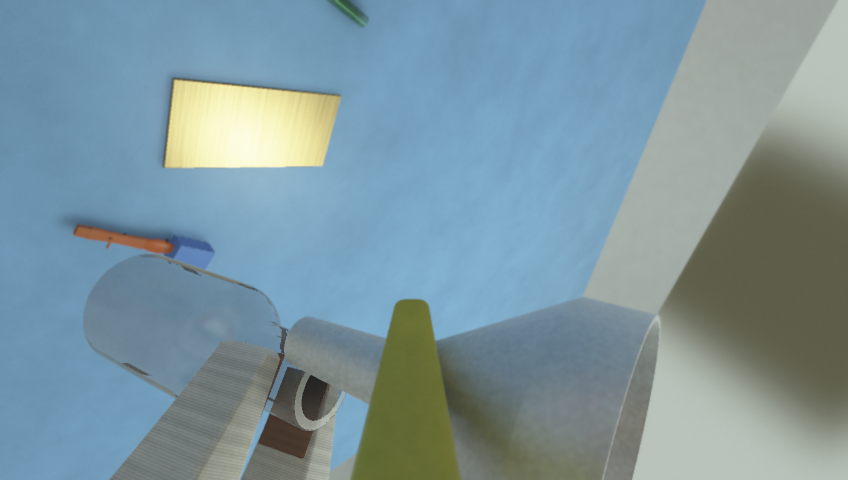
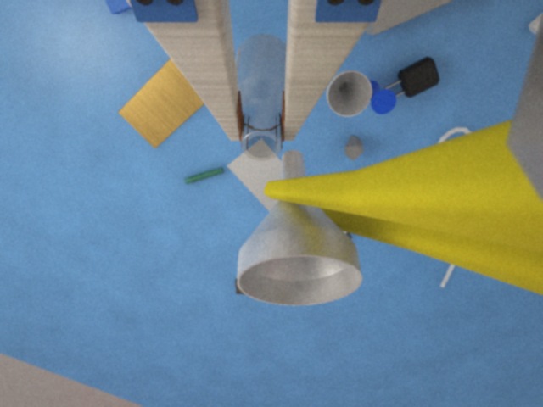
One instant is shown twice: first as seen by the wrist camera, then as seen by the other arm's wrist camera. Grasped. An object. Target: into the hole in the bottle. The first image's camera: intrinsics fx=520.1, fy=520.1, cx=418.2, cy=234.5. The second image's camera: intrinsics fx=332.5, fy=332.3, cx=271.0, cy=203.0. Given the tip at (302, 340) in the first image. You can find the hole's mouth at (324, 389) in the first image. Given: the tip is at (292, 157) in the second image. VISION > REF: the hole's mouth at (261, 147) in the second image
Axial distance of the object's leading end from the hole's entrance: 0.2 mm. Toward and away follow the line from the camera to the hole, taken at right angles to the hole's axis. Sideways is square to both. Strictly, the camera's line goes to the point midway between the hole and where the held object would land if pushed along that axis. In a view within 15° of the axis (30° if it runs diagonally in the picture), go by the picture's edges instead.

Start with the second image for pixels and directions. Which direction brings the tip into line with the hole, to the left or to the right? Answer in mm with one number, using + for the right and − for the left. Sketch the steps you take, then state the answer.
Tip at (292, 157), hole at (261, 147)
Gap along the axis ≈ 0.2 mm
Pushed straight in, it lands at (292, 157)
Its miss has a component of 30.7 px to the right
Scale that way ≈ 2.27 px/mm
Offset = 30.7 / 2.27 = 13.5 mm
Answer: -13.5

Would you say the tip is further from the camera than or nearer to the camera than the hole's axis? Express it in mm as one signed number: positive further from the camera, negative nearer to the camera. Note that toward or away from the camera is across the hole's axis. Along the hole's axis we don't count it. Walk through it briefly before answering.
The second image: tip at (292, 157), hole at (261, 147)
The first image: tip at (302, 340), hole at (324, 389)
Let g be the gap along the axis, d the offset away from the second image's camera, and s the offset to the right in the second image
s ≈ 13.5 mm
In the second image it looks 4.3 mm out along the axis: 0.7 g + 0.72 d - 0.05 s = 4.3
In the first image it looks -6.5 mm across the axis (down is positive): -1.0 d + 0.02 s = -6.5
Solving: g = 0.1 mm, d = 6.8 mm
Answer: 6.8
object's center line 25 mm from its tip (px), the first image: (410, 383)
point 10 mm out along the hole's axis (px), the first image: (361, 405)
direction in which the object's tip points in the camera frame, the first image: [-0.84, -0.18, 0.51]
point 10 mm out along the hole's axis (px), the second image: (261, 164)
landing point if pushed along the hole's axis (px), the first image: (302, 340)
